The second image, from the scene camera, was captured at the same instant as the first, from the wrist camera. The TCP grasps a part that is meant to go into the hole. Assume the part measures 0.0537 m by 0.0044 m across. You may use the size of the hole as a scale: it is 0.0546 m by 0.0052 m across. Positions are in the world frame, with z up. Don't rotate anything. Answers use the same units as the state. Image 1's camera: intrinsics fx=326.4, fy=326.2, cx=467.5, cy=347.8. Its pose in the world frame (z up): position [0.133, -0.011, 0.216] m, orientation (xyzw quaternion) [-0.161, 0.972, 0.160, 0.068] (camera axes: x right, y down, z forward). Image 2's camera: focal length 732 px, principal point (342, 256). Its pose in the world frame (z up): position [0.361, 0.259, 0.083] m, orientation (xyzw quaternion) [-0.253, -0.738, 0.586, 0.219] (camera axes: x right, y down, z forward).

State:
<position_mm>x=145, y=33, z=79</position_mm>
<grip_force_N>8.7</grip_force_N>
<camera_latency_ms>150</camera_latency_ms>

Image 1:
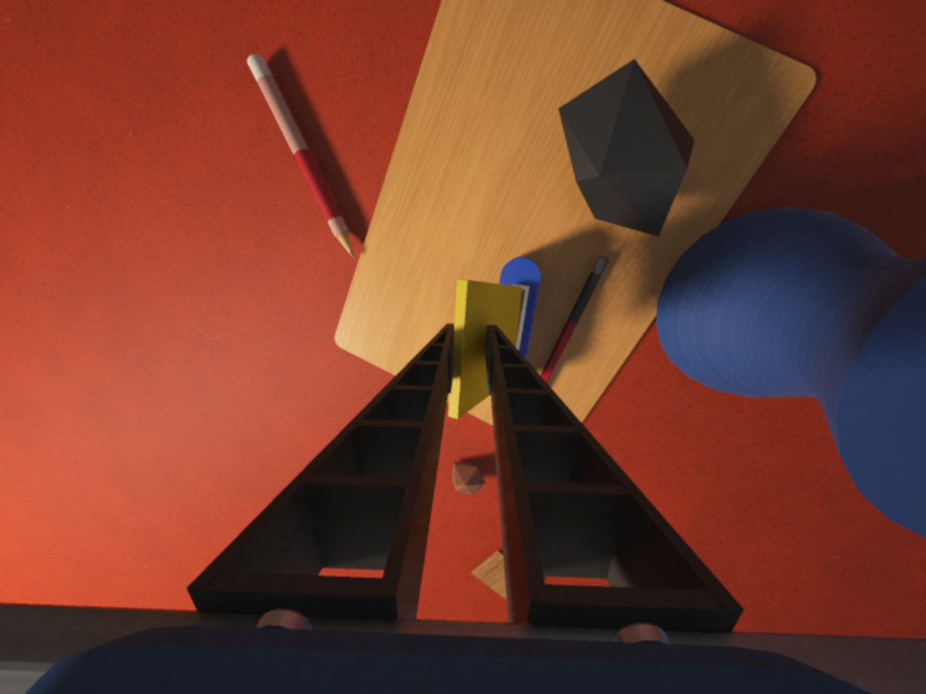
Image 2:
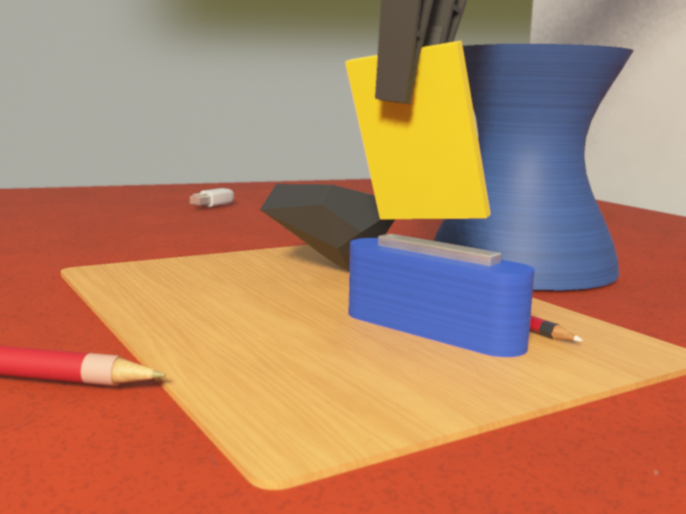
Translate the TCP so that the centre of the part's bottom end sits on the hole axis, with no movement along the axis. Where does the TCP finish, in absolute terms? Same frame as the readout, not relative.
x=145, y=36, z=79
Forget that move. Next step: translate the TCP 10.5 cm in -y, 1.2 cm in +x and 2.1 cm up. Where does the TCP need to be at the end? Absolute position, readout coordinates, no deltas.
x=157, y=-72, z=100
